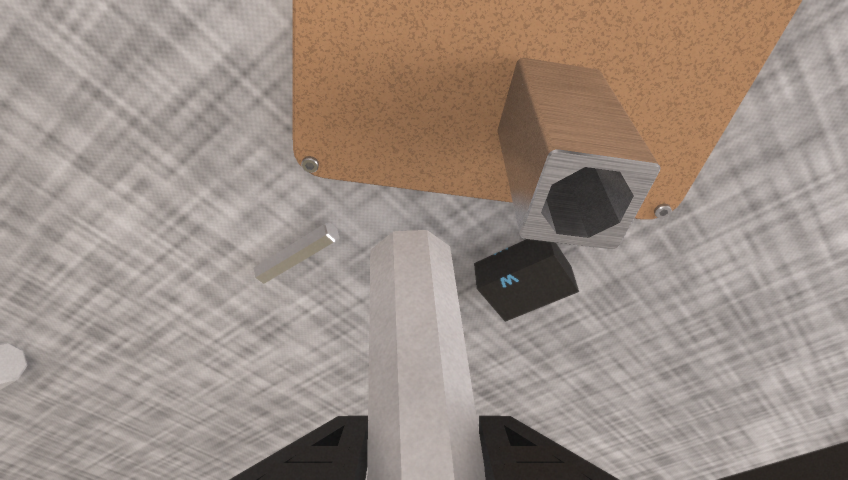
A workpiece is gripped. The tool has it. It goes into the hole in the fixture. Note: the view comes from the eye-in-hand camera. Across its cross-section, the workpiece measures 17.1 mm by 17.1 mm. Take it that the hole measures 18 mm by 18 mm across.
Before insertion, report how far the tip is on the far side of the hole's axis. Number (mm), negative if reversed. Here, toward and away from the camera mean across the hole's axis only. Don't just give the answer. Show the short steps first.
Tip at (410, 257), hole at (586, 204)
Gap along the axis ≈ 4.5 mm
Pushed straight in, it lands at (410, 243)
Its miss has a component of 10.2 px away from the camera
Scale that way ≈ 3.47 px/mm
Offset = 10.2 / 3.47 = 2.9 mm
Answer: 2.9
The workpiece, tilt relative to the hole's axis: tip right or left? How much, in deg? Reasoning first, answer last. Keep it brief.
Tip at (410, 257)
30 mm back along its center line: (418, 374)
If it were straight, that would be at (407, 373)
The difference has a component of 10.4 px right
At about 5.55 px/mm, that's 10.4 / 5.55 = 1.9 mm
Its tail end leans asin(1.9 / 30) = 4° that way, so its tip points left
Answer: 4° left
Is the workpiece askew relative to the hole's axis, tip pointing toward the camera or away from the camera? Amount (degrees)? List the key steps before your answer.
Tip at (410, 257)
30 mm back along its center line: (418, 374)
If it were straight, that would be at (407, 373)
The difference has a component of 2.9 px away from the camera
At about 3.48 px/mm, that's 2.9 / 3.48 = 0.8 mm
Its tail end leans asin(0.8 / 30) = 2° that way, so its tip points toward the camera
Answer: 2° toward
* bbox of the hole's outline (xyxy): [542, 167, 631, 237]
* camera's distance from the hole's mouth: 11.7 cm
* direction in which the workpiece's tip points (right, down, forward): [-0.07, -0.66, 0.75]
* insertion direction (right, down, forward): [0.00, -0.65, 0.76]
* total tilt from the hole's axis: 4°
